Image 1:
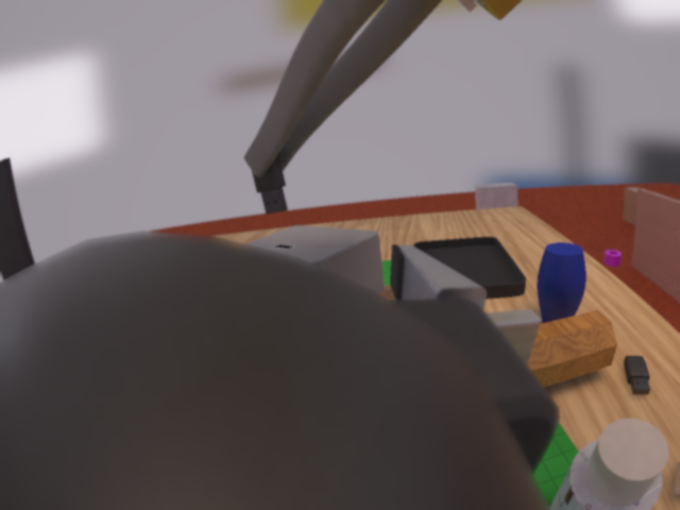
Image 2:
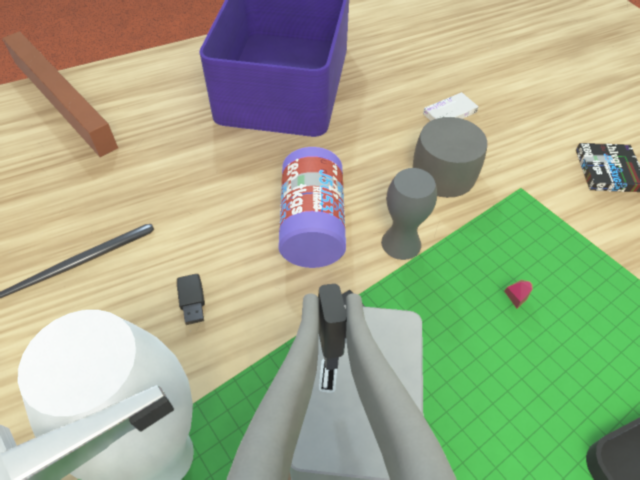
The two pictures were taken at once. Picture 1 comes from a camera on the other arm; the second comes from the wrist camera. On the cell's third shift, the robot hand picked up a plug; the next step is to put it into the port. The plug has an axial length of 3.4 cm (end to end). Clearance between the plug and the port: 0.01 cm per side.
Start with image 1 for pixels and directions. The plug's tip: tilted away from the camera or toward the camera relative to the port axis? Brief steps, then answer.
If it were straight, the plug would be seen about 81° from end-on
It's seen about 85° from end-on
Its back end leans 85 - 81 = 4° away from the camera, so its tip points toward the camera
So: toward
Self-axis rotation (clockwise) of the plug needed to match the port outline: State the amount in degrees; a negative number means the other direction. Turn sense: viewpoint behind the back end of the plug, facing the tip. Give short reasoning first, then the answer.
Across its tip, its midline runs from [268, 213] to [285, 210]
Matched to the port, that would run from [270, 213] to [283, 211]
So it's rolled about 15° counterclockwise
So: 15
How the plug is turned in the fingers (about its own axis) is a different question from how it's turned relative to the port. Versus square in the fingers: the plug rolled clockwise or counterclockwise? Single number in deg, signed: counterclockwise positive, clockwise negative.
9
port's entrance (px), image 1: [283, 246]
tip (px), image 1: [276, 212]
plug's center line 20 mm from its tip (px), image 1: [267, 174]
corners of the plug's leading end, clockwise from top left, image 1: [265, 214], [270, 212], [288, 209], [283, 211]
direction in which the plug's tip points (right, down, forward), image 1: [0.21, 0.95, 0.24]
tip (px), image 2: [329, 355]
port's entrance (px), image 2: [328, 375]
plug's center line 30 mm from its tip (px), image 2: [332, 310]
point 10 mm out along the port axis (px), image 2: [328, 365]
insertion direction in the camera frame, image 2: [-0.01, 0.60, 0.80]
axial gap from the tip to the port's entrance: 19.0 mm
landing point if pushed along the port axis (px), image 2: [328, 375]
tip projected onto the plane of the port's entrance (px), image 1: [283, 246]
